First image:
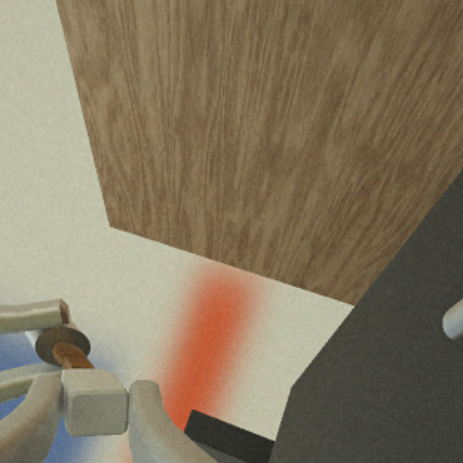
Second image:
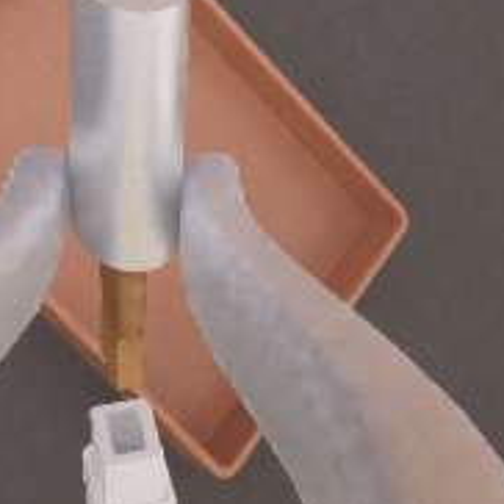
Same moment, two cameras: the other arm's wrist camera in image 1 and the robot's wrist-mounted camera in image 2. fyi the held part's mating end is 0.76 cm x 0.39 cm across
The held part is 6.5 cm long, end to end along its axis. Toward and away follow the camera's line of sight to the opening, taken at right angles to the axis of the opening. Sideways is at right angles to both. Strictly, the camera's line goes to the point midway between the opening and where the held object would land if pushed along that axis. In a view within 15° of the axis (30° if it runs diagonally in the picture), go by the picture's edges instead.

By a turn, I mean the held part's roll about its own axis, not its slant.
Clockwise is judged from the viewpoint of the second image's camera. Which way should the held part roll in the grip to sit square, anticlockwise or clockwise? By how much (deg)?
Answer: 21 degrees clockwise

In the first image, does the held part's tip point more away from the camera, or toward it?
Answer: toward
